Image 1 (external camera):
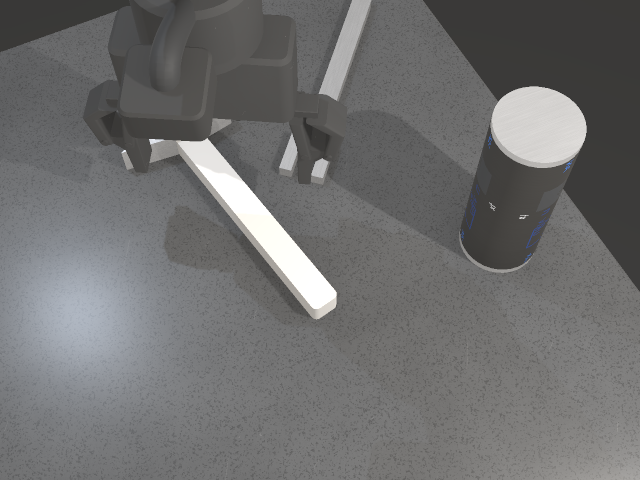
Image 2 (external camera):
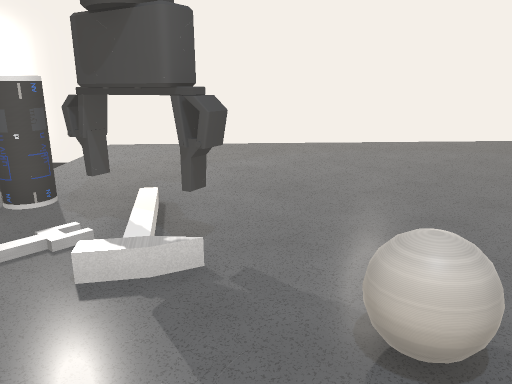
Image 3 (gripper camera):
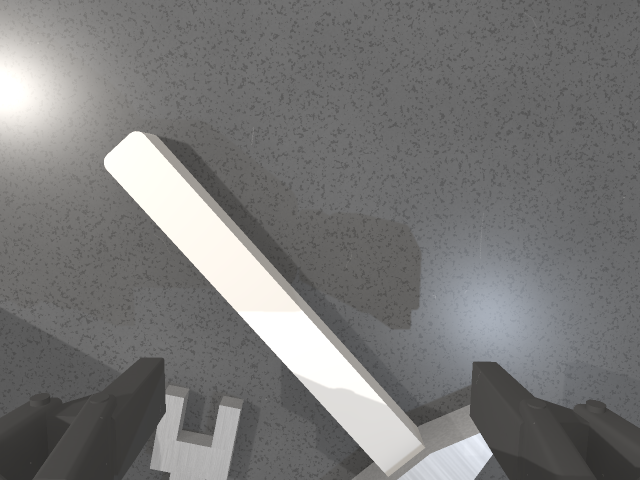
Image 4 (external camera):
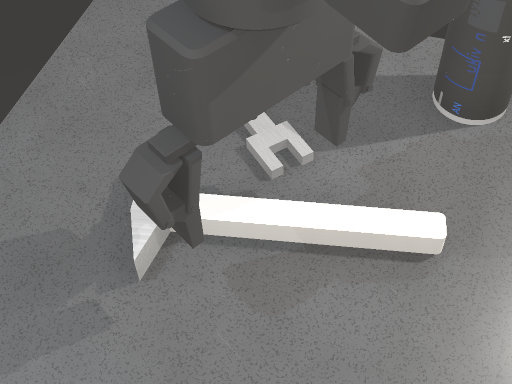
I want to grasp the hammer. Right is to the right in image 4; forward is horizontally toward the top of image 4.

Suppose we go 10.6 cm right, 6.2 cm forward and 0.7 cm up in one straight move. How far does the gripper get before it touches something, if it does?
About 8.5 cm
